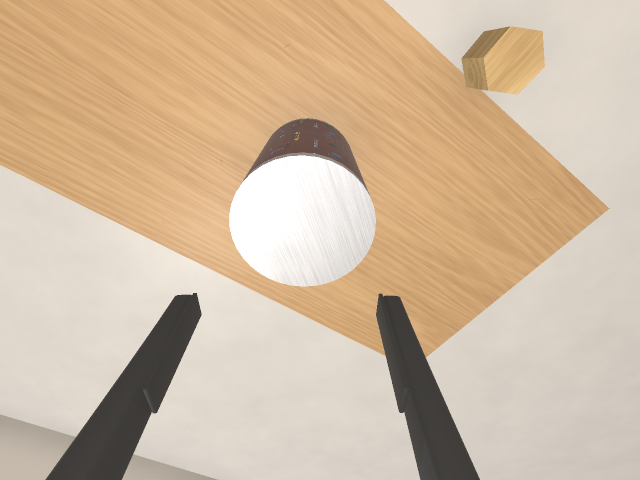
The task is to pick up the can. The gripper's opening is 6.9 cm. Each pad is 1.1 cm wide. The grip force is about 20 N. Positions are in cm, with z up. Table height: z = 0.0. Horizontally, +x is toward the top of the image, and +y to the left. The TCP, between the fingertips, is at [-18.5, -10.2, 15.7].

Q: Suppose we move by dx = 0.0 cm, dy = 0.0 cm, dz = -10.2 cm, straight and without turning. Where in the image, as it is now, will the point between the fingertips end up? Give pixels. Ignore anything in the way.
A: [300, 202]

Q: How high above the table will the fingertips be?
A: 5.5 cm

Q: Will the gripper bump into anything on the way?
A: Yes.
